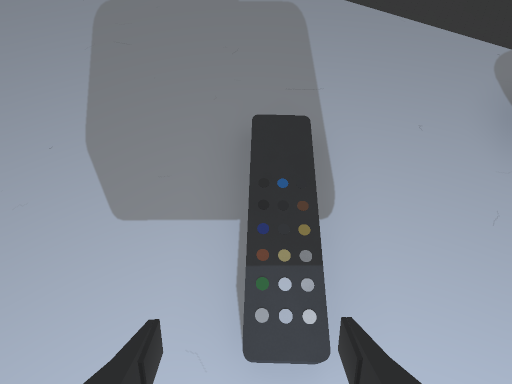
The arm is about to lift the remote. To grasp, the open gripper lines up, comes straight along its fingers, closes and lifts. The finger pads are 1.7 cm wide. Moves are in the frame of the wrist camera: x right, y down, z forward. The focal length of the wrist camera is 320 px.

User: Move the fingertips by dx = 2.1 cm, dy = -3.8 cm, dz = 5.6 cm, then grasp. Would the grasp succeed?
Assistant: Yes.

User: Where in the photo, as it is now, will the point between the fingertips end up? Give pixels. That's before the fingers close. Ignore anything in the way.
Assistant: [288, 226]
